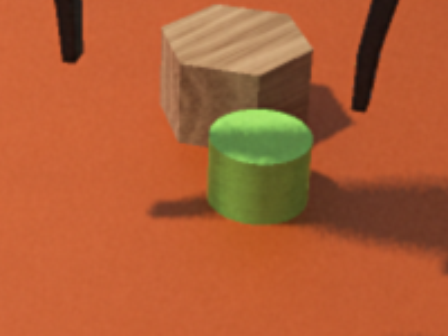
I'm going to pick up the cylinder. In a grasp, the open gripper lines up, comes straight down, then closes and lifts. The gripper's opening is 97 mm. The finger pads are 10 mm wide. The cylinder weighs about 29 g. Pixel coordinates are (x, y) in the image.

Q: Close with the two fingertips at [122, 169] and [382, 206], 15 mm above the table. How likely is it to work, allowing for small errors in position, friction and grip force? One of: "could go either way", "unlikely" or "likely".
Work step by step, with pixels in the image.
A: Way in: clear.
The fingers overlap it by 12 mm from their tips.
They meet a corner or a slope.
That's too steep for friction to hold.
Answer: unlikely
